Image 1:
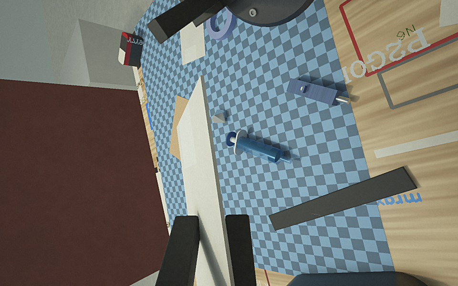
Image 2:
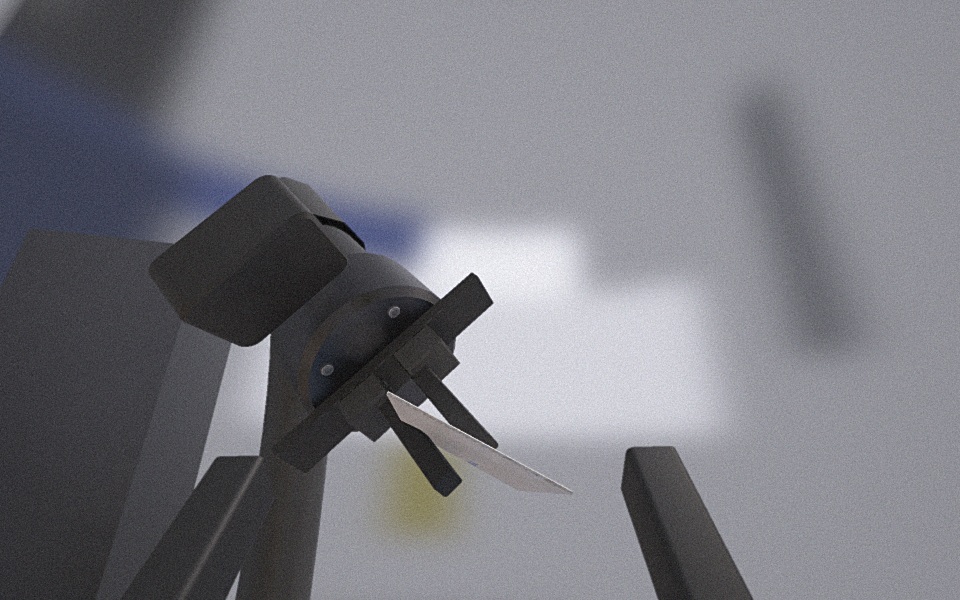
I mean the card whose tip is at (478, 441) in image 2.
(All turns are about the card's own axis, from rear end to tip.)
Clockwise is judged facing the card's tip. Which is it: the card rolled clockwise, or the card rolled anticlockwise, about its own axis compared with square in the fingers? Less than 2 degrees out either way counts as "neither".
anticlockwise

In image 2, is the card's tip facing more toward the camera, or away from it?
toward
